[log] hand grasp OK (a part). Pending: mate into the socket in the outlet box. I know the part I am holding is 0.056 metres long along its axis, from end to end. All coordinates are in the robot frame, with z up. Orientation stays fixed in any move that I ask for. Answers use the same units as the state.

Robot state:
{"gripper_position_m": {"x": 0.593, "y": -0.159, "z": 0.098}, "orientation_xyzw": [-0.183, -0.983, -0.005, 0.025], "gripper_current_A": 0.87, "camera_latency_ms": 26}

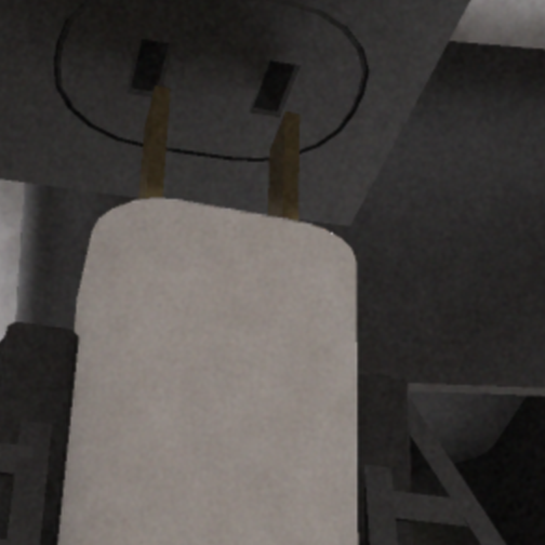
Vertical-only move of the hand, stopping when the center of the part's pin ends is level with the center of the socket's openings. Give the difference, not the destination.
{"x": 0.000, "y": 0.000, "z": -0.005}
